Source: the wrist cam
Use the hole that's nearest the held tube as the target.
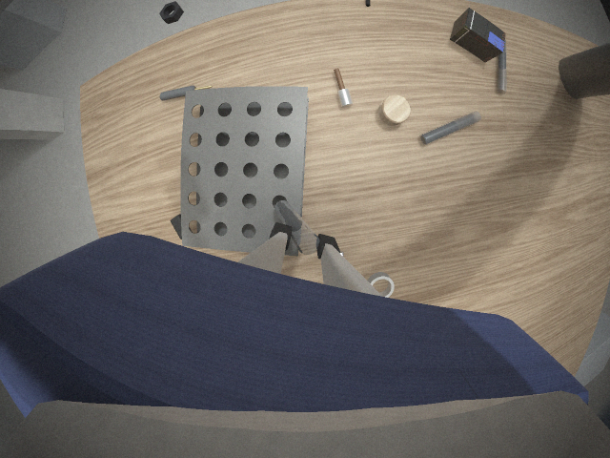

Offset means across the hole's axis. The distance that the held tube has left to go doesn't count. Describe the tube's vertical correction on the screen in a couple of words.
Move it up
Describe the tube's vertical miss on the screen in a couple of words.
Too far down
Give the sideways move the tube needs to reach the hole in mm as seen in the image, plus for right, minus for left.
-4.5 mm
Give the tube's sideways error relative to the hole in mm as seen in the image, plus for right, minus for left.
+4.5 mm
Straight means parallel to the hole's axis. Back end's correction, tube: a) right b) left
b
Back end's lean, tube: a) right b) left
a
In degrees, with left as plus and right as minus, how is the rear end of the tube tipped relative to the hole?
-16°
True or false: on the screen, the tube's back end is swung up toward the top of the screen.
False
